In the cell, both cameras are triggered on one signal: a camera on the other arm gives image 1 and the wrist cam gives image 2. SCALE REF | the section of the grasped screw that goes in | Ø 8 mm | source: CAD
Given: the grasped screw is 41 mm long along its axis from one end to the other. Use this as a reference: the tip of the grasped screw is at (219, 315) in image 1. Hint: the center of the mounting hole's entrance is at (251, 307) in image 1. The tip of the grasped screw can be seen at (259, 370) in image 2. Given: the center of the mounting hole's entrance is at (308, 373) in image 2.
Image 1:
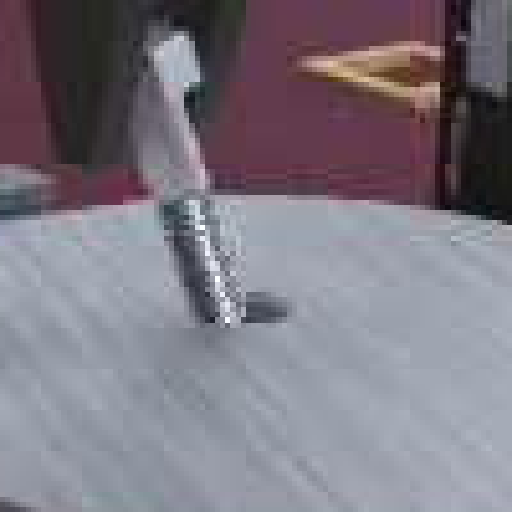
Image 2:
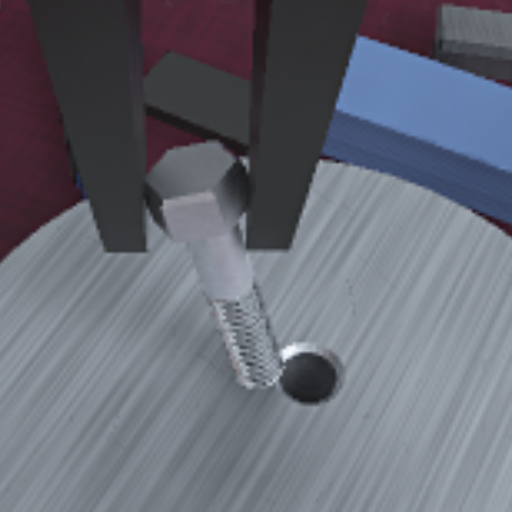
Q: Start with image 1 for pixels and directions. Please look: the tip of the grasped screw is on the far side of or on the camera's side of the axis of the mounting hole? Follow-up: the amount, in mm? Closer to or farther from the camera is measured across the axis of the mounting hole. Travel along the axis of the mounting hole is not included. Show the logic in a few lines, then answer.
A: Image 1: tip at (219, 315), mounting hole at (251, 307)
Image 2: tip at (259, 370), mounting hole at (308, 373)
Let g be the gap along the axis, d the offset away from image 1's camera, and s the offset to the right in image 1
s ≈ -4.3 mm
In image 1 it looks -1.3 mm out along the axis: 0.92 g + 0.39 d = -1.3
In image 2 it looks -7.6 mm across the axis (right is positive): 0.68 d + 0.73 s = -7.6
Solving: g = 1.4 mm, d = -6.6 mm
Final answer: camera's side, 6.6 mm
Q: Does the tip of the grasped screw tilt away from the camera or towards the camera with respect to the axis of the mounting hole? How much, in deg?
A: away, 7°
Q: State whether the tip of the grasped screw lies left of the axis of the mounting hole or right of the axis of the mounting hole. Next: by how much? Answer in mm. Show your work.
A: Tip at (219, 315), mounting hole at (251, 307)
Gap along the axis ≈ 1.3 mm
Pushed straight in, it lands at (219, 324)
Its miss has a component of 31.4 px left
Scale that way ≈ 7.3 px/mm
Offset = 31.4 / 7.3 = 4.3 mm
Final answer: left, 4.3 mm
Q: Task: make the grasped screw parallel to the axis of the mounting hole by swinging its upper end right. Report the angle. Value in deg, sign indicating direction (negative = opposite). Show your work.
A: Tip at (219, 315)
30 mm back along its center line: (156, 118)
If it were straight, that would be at (227, 102)
The difference has a component of 69.4 px left
At about 7.76 px/mm, that's 69.4 / 7.76 = 8.9 mm
Its upper end leans asin(8.9 / 30) = 17° that way, so its tip points right
Final answer: +17
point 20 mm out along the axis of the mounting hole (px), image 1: (257, 170)
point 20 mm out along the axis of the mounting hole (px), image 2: (320, 301)
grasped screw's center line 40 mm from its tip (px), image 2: (190, 174)
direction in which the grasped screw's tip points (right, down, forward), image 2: [0.23, 0.70, 0.68]
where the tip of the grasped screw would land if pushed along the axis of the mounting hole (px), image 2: (259, 374)
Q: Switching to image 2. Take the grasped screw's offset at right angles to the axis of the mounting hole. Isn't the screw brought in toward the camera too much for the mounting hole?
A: Yes
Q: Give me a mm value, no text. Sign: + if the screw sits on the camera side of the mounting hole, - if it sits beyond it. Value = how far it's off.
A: 1.5
